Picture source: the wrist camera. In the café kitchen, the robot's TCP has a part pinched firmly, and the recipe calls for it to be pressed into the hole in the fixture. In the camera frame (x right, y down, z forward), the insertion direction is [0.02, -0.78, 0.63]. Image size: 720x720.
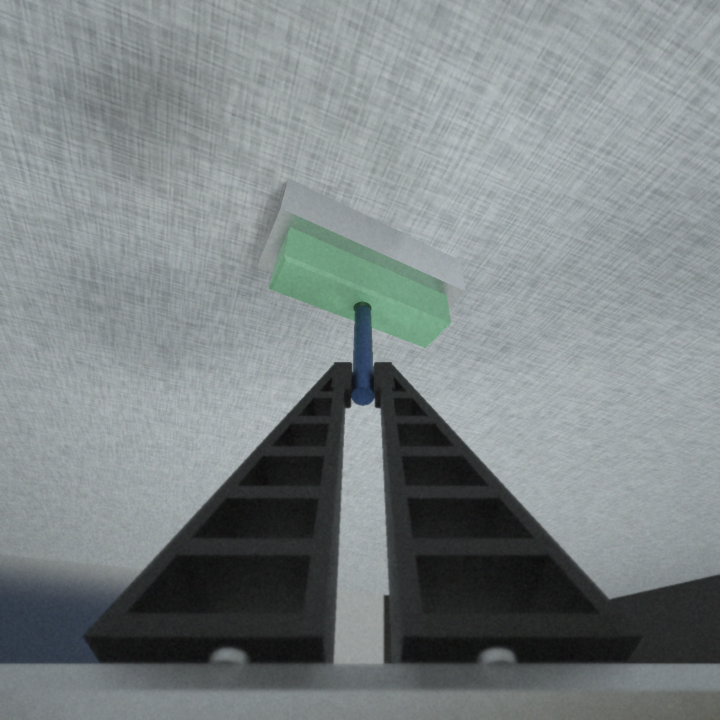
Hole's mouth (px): [362, 308]
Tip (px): [362, 313]
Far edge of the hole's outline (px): [362, 314]
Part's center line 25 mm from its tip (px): [362, 338]
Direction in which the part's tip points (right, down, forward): [0.00, -0.52, 0.86]
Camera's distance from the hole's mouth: 19.9 cm
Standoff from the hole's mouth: 3.4 mm
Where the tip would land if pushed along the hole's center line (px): [363, 308]

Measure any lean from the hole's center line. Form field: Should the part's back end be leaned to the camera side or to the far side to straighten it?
The back end should be leaned 20.2° to the far side.

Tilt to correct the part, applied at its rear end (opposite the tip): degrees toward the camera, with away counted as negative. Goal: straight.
-20.2°

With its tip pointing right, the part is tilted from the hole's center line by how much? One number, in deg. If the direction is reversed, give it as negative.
-0.8
